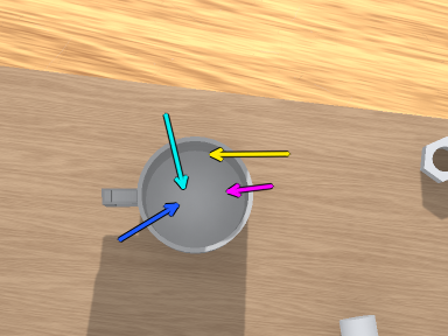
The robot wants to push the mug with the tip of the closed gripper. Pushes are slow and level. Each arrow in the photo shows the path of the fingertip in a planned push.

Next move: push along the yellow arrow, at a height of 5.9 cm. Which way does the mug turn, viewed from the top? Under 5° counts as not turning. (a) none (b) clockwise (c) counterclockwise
c
